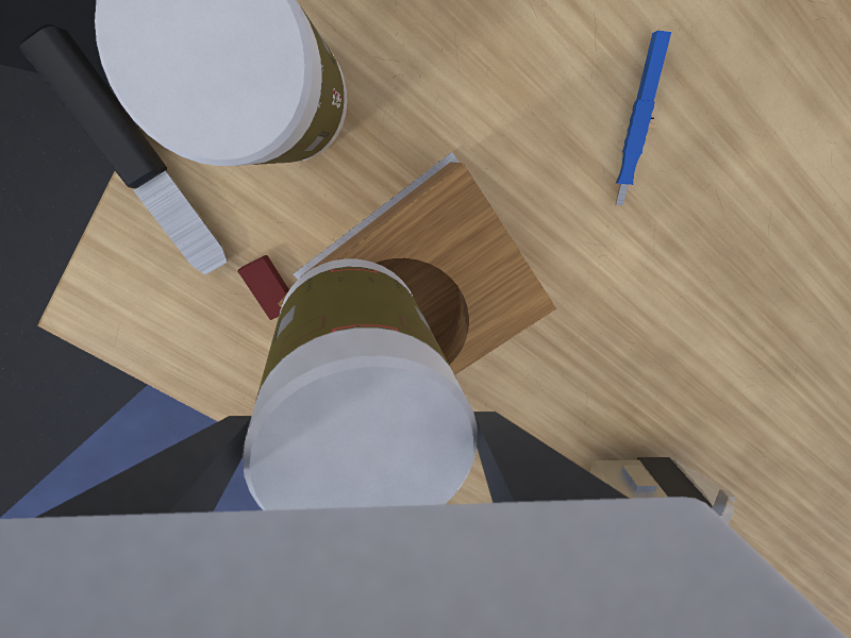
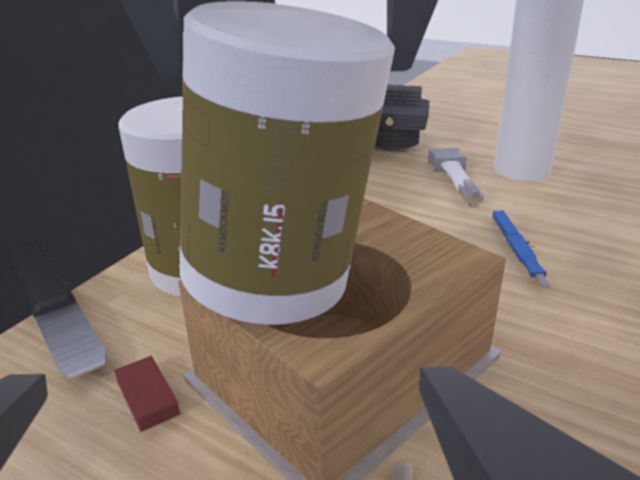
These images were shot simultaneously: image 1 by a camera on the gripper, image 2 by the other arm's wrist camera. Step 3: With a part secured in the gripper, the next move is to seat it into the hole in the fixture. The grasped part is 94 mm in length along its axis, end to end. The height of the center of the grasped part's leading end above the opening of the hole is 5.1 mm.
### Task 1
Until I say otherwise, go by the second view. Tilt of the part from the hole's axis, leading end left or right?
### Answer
left
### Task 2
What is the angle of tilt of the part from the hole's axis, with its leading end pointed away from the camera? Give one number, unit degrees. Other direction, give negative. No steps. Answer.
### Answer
1.8
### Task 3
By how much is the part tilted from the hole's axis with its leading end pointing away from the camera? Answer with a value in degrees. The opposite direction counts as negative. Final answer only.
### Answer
1.8
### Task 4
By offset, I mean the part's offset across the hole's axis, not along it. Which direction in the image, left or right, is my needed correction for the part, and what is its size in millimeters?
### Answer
Right, 24 mm
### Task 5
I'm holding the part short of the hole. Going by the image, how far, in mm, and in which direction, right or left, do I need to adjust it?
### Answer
24 mm, right
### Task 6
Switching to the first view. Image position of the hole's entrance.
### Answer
(401, 324)
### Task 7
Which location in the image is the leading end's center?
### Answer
(351, 323)
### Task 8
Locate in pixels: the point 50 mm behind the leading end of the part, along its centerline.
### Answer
(357, 378)
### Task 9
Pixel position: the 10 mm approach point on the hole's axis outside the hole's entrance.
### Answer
(401, 332)
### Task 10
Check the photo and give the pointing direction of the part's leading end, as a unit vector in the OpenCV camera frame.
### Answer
[-0.21, -0.40, 0.89]
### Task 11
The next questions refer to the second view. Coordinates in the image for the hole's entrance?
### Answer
(326, 283)
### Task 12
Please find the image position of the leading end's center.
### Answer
(264, 273)
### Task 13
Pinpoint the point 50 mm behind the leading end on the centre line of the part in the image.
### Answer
(277, 156)
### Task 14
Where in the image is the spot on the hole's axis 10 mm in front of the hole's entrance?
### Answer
(326, 261)
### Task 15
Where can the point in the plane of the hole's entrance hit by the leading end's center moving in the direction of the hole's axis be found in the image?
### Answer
(265, 284)
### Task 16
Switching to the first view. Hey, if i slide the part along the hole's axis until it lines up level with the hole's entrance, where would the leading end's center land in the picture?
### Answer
(352, 319)
